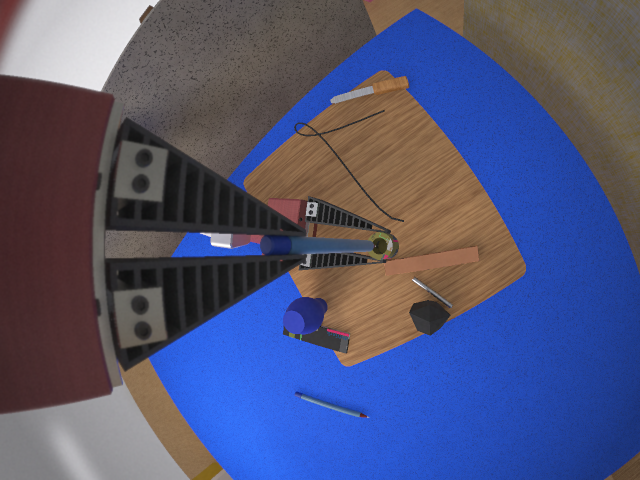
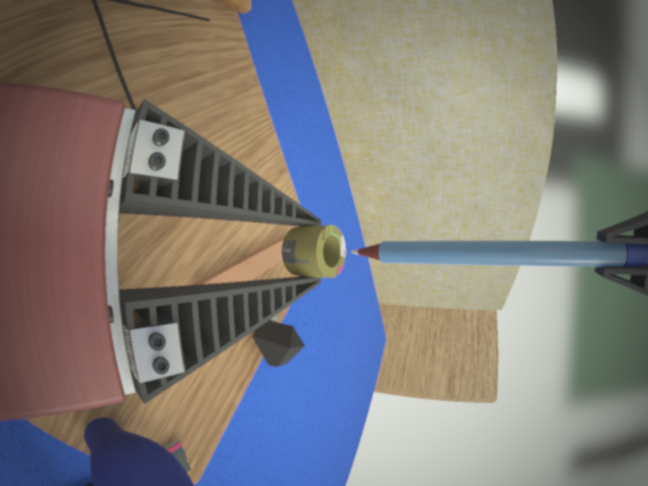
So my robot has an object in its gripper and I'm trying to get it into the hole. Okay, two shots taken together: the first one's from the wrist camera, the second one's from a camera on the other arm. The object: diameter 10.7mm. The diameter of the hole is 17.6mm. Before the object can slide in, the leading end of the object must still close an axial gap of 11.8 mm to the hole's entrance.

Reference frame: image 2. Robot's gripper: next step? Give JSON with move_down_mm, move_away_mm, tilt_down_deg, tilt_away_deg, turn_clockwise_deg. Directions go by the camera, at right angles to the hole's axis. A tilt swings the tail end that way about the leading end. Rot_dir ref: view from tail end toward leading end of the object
{"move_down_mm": 0.0, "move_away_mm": 0.0, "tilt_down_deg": 0, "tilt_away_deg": 0, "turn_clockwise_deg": 0}

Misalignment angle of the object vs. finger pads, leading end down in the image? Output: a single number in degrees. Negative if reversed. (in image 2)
0
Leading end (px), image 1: [375, 246]
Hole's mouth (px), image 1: [379, 246]
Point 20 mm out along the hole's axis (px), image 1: [372, 246]
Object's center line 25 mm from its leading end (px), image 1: [365, 245]
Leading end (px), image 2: [351, 251]
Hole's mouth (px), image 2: [332, 251]
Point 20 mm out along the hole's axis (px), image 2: [365, 251]
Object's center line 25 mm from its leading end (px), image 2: [397, 252]
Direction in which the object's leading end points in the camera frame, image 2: [-0.83, -0.01, 0.55]
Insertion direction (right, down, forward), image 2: [-0.83, -0.01, 0.55]
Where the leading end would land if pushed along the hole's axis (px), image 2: [332, 251]
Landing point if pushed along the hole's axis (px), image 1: [379, 246]
